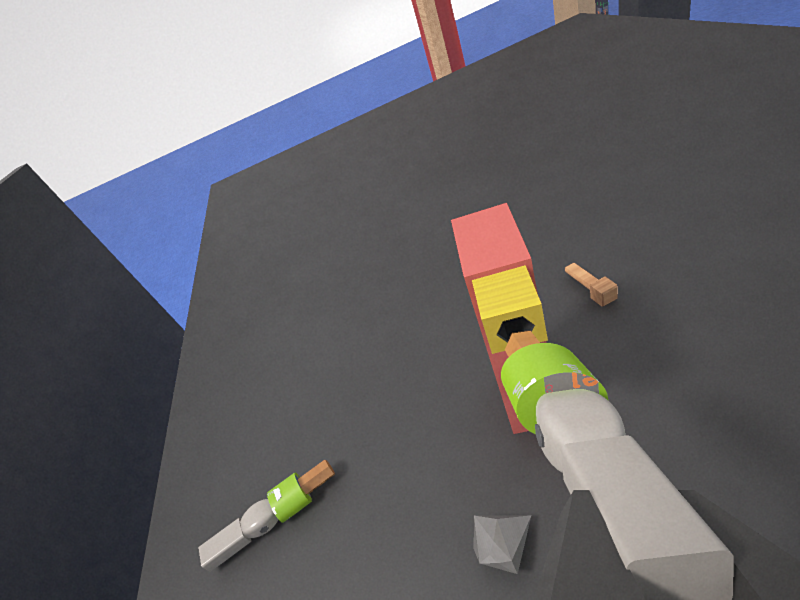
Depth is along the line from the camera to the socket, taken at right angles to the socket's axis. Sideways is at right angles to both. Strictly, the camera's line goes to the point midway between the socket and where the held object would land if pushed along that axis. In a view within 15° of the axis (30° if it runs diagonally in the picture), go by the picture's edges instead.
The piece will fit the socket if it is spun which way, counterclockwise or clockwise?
counterclockwise
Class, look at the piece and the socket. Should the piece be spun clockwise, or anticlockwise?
anticlockwise
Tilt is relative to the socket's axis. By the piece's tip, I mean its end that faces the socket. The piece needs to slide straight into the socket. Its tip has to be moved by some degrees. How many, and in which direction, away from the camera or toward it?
24 degrees, toward the camera.
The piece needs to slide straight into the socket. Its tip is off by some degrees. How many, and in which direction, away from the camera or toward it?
24 degrees, away from the camera.
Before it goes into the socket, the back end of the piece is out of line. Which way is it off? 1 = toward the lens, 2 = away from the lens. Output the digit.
1
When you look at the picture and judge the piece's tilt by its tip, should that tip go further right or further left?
The tip should go further right.
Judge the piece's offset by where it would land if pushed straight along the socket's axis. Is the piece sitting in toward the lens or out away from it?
in
